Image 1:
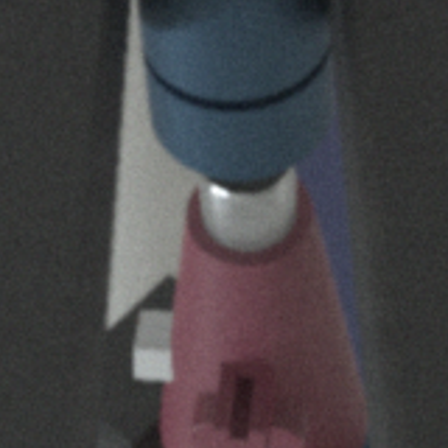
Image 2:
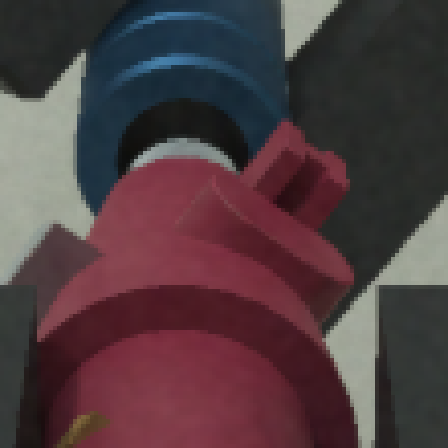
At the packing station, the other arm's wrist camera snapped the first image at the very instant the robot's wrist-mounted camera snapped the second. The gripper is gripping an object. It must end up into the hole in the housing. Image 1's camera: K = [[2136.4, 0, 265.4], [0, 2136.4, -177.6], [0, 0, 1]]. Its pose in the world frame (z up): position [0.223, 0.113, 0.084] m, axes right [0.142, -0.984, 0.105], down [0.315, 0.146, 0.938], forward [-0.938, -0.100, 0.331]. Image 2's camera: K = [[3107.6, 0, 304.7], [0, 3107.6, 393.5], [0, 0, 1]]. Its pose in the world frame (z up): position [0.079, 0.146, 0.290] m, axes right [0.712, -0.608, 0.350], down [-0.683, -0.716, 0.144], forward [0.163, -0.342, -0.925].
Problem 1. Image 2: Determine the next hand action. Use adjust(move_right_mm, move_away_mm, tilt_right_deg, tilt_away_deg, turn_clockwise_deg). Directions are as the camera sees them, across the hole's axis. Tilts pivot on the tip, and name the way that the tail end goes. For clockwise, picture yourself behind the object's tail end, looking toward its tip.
adjust(0.0, 0.0, 0, 0, 0)
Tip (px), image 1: (245, 157)
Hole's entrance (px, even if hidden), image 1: (242, 110)
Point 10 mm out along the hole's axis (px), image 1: (249, 211)
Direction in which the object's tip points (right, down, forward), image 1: [-0.04, -0.73, -0.69]
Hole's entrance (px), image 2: (183, 162)
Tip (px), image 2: (183, 194)
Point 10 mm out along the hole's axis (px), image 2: (182, 234)
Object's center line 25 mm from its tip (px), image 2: (178, 406)
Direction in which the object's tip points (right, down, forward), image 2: [-0.03, -0.41, 0.91]
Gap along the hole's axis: 5 mm
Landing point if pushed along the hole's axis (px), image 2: (183, 162)
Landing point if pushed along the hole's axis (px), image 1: (242, 110)
